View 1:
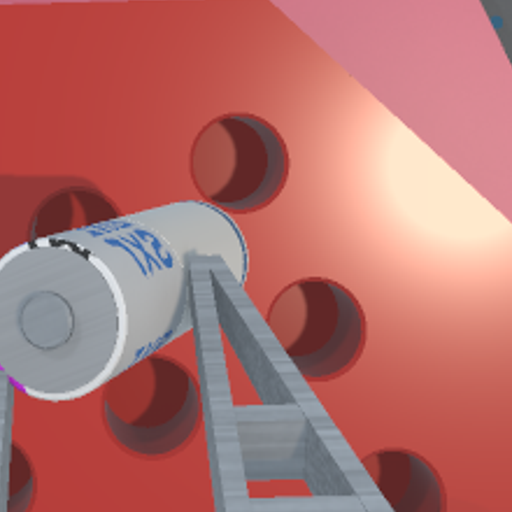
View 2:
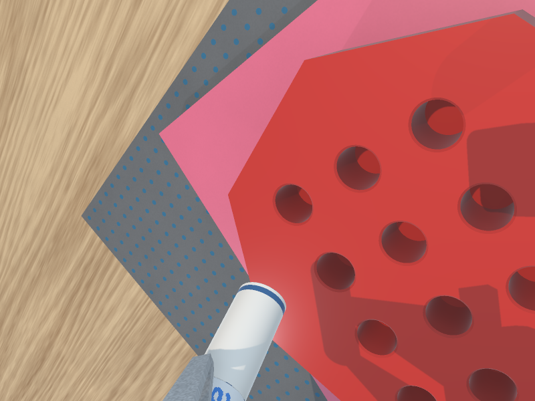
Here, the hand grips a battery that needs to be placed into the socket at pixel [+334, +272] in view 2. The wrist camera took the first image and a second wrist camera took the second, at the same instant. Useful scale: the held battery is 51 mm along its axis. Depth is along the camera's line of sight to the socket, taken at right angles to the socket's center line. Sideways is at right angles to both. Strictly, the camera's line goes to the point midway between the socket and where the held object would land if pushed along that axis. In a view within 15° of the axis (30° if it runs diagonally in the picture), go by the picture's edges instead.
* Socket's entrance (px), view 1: (77, 237)
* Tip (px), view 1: (193, 257)
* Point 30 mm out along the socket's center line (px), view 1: (77, 255)
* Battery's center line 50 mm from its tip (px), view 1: (49, 319)
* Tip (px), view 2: (262, 298)
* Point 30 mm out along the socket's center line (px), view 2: (299, 315)
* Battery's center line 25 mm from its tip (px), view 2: (225, 375)
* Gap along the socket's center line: 46 mm
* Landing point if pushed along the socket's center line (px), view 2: (324, 234)
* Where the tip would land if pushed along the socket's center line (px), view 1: (168, 229)
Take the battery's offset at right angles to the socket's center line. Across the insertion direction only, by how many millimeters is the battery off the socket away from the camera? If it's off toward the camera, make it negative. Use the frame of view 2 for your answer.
-9 mm
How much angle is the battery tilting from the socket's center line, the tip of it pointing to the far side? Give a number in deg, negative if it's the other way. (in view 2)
-14
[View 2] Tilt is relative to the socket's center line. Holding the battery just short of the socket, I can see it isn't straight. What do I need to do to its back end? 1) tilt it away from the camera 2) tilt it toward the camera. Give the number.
2
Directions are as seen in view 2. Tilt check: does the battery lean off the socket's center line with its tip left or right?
Left
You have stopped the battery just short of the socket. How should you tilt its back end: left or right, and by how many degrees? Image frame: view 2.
Left, 15°
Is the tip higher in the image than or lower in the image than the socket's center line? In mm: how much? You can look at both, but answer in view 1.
Higher, 1 mm
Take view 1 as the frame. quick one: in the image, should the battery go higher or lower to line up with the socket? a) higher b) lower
b
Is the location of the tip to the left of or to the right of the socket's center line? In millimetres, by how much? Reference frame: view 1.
Right, 15 mm
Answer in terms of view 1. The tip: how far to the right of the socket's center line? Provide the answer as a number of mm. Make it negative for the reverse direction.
15
